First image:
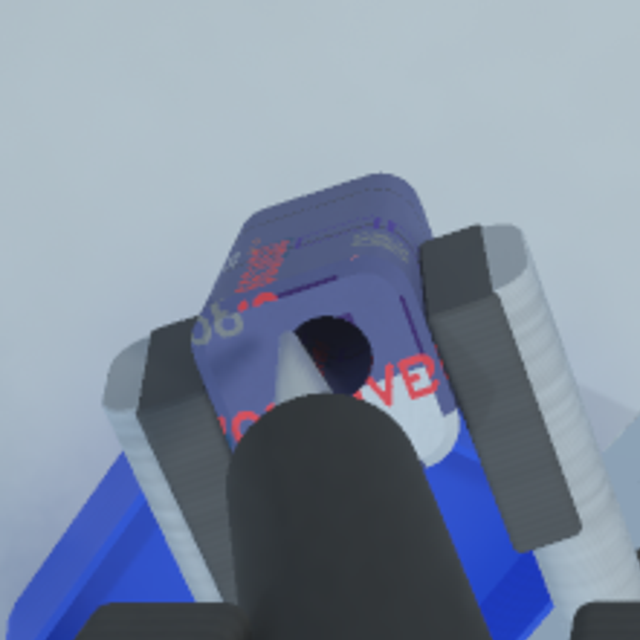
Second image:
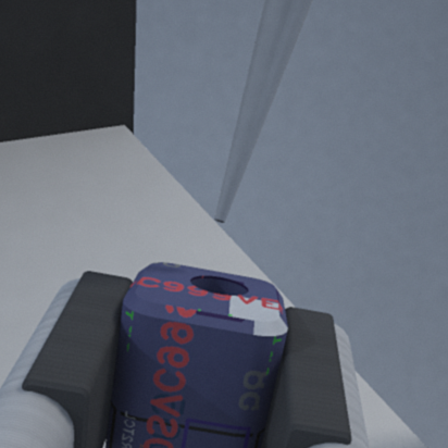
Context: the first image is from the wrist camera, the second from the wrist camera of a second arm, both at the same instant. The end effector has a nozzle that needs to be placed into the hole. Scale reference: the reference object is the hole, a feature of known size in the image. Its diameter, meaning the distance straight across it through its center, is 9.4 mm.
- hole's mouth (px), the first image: (328, 359)
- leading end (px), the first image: (288, 339)
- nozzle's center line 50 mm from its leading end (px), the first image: (324, 482)
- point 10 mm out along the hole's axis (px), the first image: (322, 384)
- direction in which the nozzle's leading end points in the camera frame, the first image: [-0.25, -0.28, 0.93]
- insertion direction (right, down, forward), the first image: [-0.12, -0.30, 0.95]
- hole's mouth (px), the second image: (219, 285)
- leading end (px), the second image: (219, 220)
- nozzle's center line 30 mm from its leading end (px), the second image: (280, 24)
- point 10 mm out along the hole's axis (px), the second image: (230, 223)
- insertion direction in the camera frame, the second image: [-0.18, 0.91, 0.37]
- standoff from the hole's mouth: 9.0 mm
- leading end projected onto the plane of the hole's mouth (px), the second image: (210, 274)
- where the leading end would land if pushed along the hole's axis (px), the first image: (294, 318)

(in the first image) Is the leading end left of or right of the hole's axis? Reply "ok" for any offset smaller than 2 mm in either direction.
left

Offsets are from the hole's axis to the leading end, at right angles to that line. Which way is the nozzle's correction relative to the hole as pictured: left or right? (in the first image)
Right

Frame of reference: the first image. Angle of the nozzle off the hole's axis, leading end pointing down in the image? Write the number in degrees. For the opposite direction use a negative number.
0.9

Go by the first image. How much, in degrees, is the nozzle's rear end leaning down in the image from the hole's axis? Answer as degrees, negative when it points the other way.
-0.9

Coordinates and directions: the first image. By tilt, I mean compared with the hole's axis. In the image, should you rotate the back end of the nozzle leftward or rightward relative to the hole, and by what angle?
Leftward, 7.5°

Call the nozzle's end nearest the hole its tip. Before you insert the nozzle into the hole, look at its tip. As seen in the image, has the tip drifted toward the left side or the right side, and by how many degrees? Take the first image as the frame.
The left side, 7.5 degrees

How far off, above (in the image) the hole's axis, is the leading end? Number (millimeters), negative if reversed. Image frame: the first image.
4.5

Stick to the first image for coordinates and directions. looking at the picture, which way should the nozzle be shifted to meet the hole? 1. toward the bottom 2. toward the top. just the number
1

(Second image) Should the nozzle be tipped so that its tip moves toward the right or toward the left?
Its tip should move toward the right.

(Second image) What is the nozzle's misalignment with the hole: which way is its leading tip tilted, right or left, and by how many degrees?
Left, 7.4 degrees
